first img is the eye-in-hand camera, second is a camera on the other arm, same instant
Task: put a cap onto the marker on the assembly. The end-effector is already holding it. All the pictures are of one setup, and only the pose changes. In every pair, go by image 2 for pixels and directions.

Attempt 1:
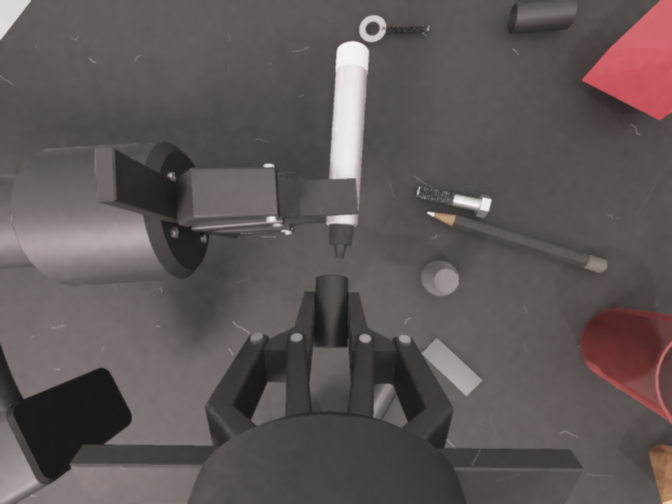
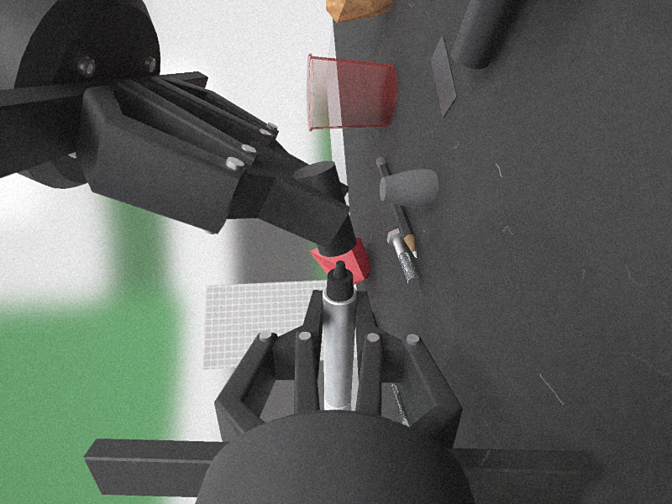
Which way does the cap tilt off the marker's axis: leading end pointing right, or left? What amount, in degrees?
Right, 16°
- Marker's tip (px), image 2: (340, 262)
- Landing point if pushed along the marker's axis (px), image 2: (337, 267)
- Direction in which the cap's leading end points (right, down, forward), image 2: [0.27, 0.83, 0.48]

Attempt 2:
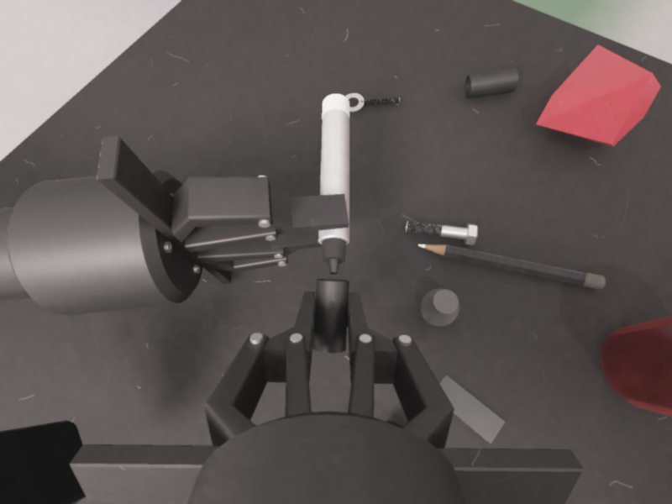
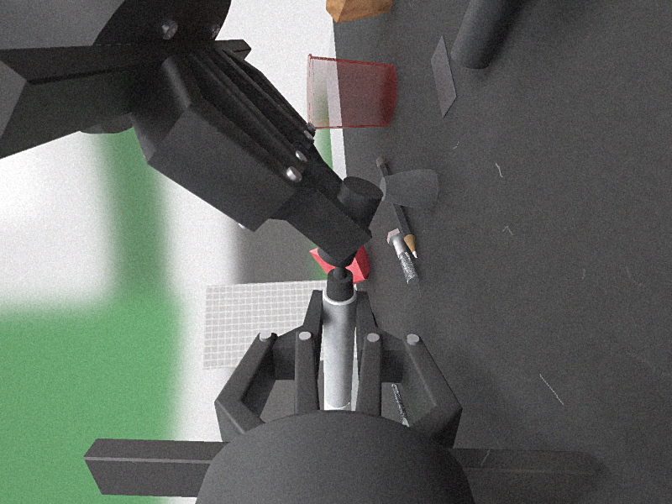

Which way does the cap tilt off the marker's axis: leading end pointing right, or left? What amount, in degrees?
Left, 18°
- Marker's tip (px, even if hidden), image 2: (340, 262)
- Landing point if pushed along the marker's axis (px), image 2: (334, 263)
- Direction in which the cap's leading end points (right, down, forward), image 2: [-0.32, 0.77, 0.55]

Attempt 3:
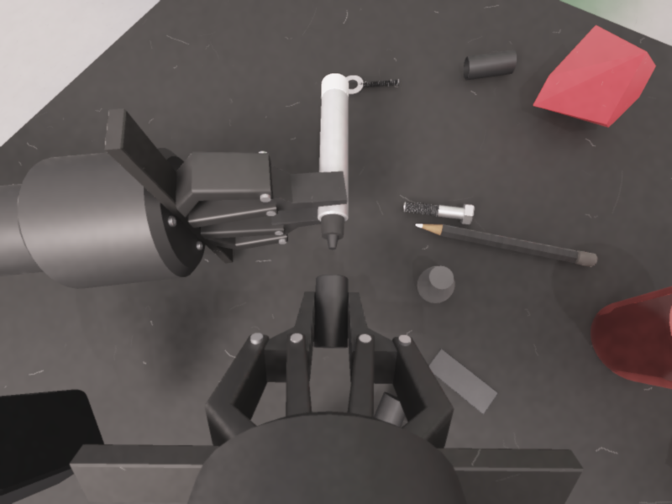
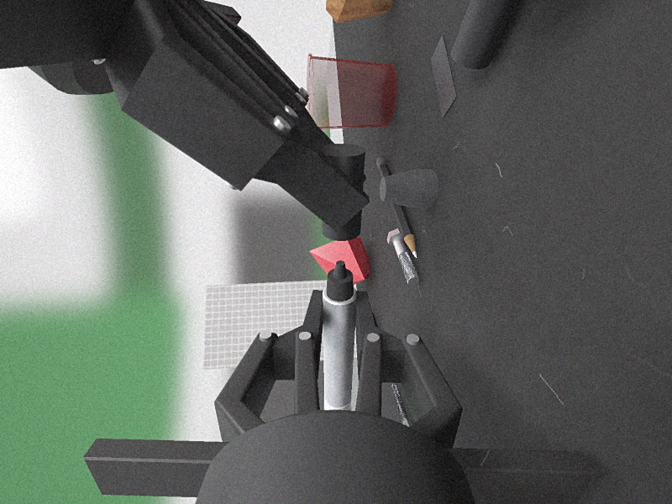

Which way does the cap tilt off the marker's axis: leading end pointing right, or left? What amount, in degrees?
0°
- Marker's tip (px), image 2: (340, 262)
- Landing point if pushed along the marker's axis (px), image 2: (340, 262)
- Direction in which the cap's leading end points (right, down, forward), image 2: [-0.01, 0.84, 0.55]

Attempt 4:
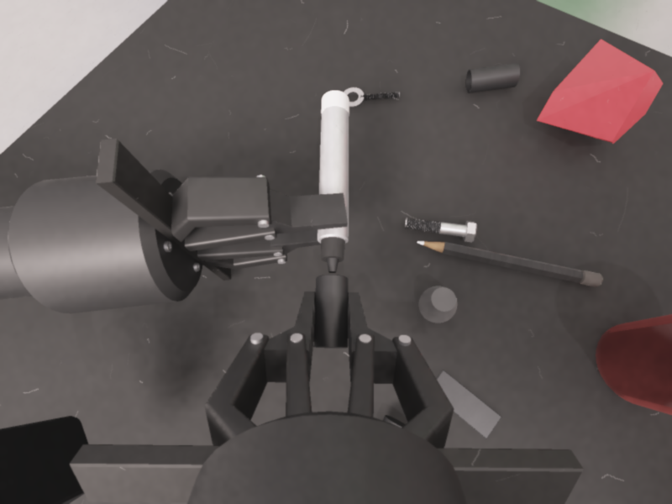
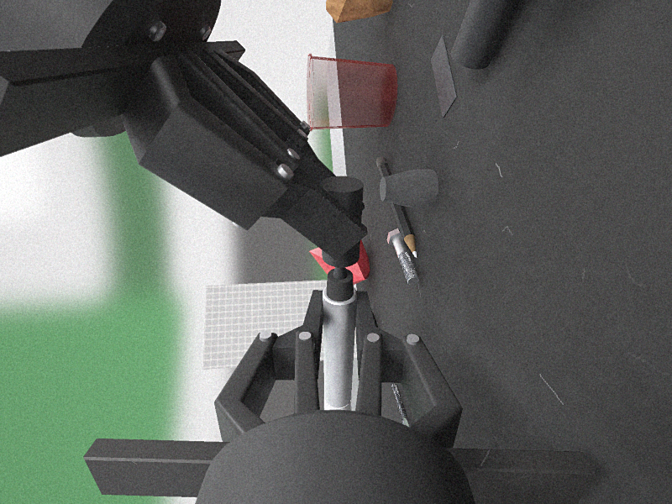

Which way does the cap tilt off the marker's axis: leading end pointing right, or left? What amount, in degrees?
0°
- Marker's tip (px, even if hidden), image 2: (340, 262)
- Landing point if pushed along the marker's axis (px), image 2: (340, 263)
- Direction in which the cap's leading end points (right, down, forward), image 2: [-0.01, 0.83, 0.55]
